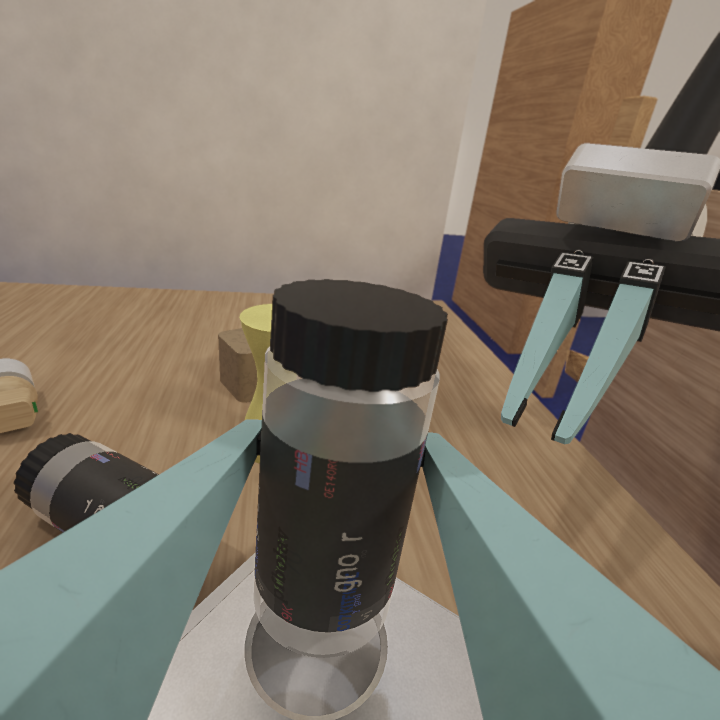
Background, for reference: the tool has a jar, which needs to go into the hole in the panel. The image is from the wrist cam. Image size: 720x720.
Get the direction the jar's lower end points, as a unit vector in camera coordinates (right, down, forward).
[-0.13, 0.91, 0.39]
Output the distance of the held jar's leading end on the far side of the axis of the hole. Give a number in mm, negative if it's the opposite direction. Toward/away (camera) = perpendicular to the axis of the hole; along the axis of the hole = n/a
0.3
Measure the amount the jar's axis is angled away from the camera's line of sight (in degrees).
39°
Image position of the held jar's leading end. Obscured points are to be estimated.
(322, 593)
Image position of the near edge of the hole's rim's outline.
(310, 713)
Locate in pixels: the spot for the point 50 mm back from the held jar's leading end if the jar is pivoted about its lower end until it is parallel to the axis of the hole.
(335, 459)
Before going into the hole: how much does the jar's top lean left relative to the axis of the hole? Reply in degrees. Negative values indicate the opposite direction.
-1
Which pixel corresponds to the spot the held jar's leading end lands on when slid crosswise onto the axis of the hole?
(321, 594)
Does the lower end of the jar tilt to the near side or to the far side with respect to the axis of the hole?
Near side
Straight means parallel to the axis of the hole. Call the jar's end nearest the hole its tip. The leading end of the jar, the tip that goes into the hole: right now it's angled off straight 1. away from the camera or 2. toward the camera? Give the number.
2
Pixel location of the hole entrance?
(317, 638)
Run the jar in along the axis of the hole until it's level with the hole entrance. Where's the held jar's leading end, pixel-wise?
(317, 637)
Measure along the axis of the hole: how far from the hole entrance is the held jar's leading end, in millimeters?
21.3 mm
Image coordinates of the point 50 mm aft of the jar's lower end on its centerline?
(341, 452)
